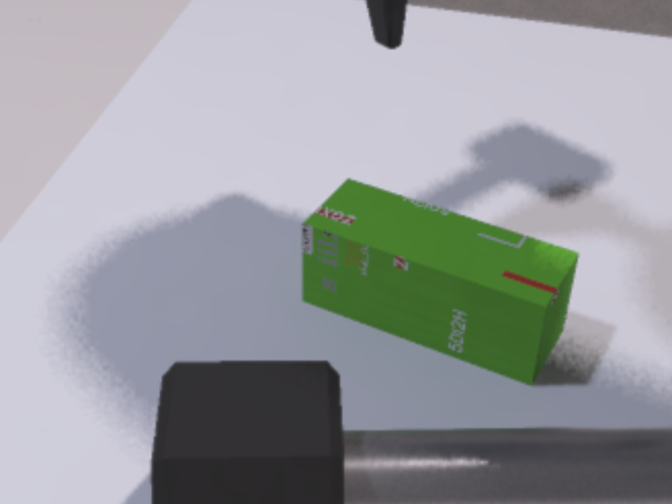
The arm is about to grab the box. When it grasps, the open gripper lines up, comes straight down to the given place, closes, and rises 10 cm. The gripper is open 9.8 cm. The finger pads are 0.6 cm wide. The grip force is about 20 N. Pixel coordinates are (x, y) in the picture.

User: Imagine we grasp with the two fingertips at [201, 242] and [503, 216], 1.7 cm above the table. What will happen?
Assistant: It slips out as the fingers close.
